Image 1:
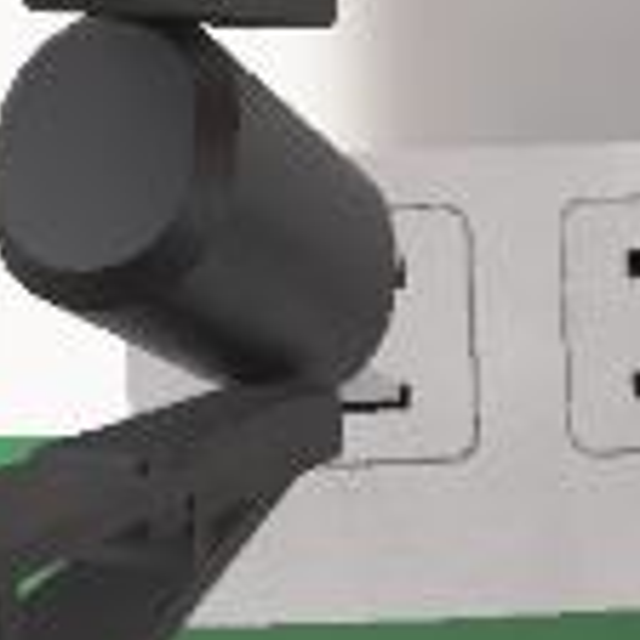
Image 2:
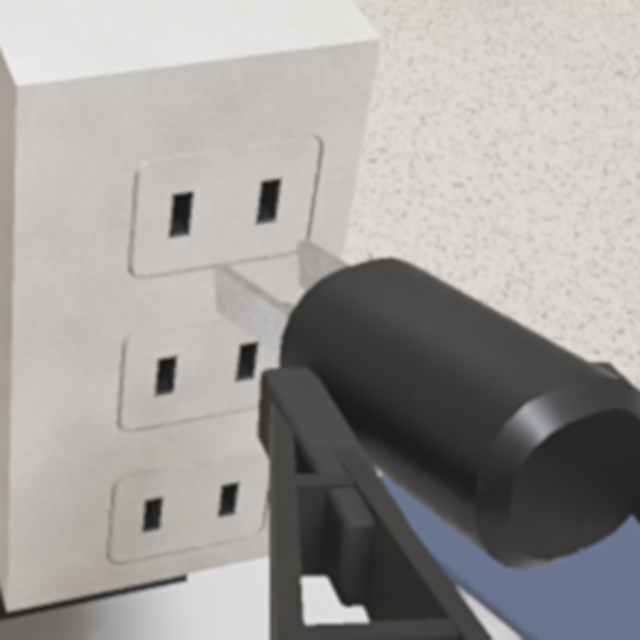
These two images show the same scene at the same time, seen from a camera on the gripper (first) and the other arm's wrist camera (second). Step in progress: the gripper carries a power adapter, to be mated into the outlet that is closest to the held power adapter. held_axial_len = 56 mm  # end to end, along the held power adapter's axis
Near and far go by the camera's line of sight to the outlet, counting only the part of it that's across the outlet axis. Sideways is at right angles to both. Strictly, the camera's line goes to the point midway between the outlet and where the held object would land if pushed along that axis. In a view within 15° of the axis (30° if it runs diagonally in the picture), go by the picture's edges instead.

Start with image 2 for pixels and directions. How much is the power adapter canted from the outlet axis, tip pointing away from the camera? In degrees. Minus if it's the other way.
12

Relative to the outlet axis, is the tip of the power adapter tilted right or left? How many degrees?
18° left
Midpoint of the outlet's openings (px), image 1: [369, 336]
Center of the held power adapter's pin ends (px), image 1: [369, 329]
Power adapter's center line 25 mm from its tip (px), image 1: [270, 263]
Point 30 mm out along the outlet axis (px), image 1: [363, 320]
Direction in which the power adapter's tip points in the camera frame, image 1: [0.30, 0.35, 0.89]
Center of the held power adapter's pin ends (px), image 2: [260, 273]
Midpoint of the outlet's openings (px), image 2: [225, 208]
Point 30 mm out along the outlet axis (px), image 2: [312, 365]
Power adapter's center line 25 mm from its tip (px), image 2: [380, 352]
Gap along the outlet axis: 13.1 mm
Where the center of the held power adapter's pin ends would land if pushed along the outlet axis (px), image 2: [225, 209]
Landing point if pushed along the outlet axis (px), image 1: [371, 335]
